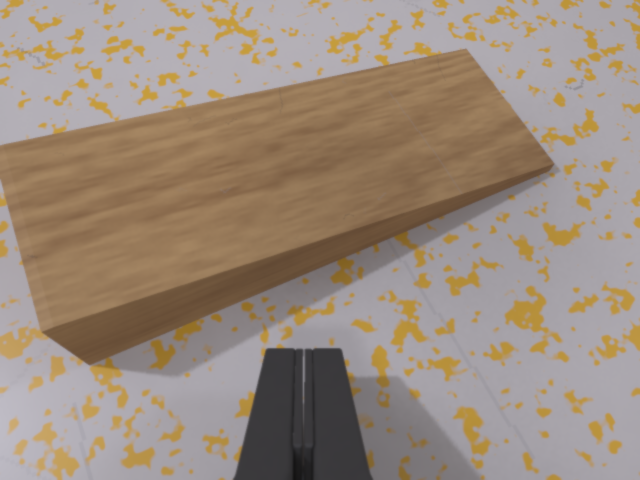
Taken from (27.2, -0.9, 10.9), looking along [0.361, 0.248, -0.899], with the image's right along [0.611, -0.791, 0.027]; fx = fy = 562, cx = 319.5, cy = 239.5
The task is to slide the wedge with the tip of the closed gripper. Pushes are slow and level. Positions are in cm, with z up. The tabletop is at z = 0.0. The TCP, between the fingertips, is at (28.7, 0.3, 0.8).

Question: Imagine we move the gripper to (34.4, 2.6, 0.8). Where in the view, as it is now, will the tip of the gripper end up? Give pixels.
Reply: (381, 127)

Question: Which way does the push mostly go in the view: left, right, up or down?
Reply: up

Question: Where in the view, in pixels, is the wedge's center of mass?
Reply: (243, 192)

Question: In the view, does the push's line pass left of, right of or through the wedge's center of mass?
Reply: Right of it

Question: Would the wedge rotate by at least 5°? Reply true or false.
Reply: true
